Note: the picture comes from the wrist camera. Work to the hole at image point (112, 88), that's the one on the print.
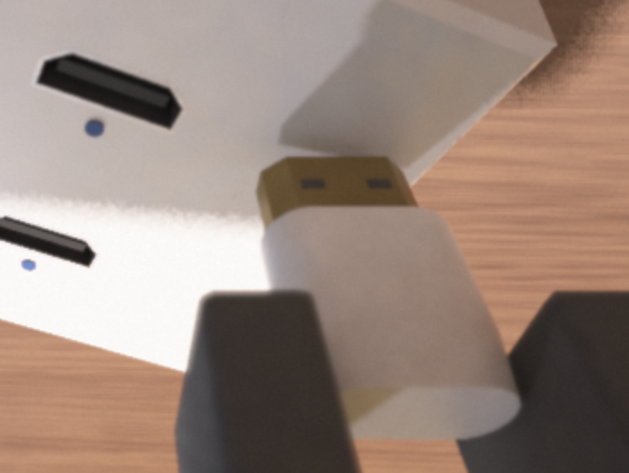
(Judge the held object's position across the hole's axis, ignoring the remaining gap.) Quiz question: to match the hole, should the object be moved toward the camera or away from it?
Toward it
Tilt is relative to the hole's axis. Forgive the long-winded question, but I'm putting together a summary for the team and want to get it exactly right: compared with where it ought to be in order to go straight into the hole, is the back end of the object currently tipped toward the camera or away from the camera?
Toward
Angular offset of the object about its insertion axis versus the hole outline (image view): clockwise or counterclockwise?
counterclockwise
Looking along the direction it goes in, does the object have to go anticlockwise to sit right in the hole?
No
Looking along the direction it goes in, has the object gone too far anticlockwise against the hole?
Yes
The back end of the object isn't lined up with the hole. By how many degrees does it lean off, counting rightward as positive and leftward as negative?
+7°
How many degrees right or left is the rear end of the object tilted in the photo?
7° right.
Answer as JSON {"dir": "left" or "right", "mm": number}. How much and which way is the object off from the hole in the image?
{"dir": "right", "mm": 20.8}
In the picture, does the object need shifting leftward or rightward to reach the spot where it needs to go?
It needs shifting leftward.
